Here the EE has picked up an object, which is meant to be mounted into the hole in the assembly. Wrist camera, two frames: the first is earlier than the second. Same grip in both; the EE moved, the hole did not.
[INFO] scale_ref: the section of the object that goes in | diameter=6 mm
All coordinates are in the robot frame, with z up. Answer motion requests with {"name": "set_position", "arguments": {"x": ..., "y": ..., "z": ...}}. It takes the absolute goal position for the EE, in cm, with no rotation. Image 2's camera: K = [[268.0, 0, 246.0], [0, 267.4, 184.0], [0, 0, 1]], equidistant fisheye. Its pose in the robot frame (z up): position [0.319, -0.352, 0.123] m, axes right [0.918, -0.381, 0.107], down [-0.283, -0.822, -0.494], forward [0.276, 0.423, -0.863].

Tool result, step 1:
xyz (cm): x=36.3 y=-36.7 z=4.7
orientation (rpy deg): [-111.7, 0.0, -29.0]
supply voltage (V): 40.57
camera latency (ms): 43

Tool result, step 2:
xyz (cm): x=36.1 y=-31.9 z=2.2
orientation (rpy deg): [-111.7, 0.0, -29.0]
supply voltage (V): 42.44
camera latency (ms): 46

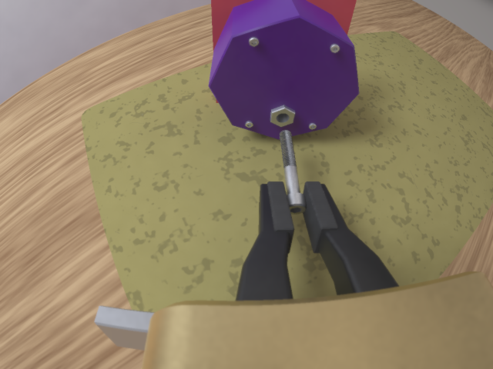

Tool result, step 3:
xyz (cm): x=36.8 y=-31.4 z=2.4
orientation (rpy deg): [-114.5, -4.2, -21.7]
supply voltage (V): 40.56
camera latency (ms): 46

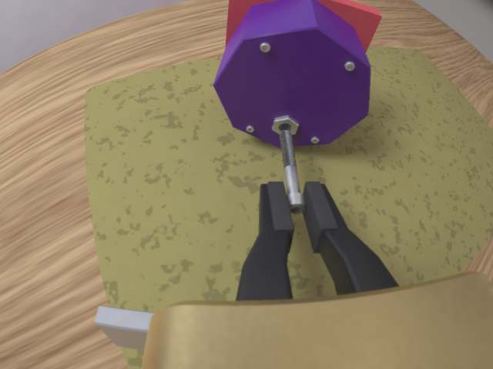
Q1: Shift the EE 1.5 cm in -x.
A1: {"name": "set_position", "arguments": {"x": 35.3, "y": -31.4, "z": 2.4}}
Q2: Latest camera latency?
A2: 46 ms
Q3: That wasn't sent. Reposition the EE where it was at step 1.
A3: {"name": "set_position", "arguments": {"x": 36.3, "y": -36.7, "z": 4.7}}
